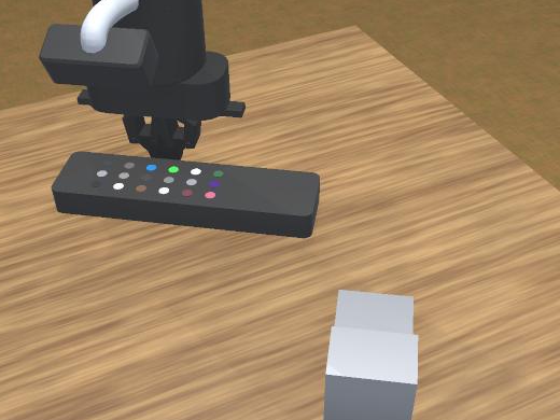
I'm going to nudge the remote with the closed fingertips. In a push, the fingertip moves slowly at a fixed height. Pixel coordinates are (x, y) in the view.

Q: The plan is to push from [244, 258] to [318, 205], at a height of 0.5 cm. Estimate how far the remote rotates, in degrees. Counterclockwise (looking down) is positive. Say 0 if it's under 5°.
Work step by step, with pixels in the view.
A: In the view, it goes mostly right.
The center of mass is at [187, 192]. Projected to the push's height, it's at [187, 197].
The push's line passes below the center of mass.
Pushing right, below the center of mass, turns it counterclockwise.
Answer: 19
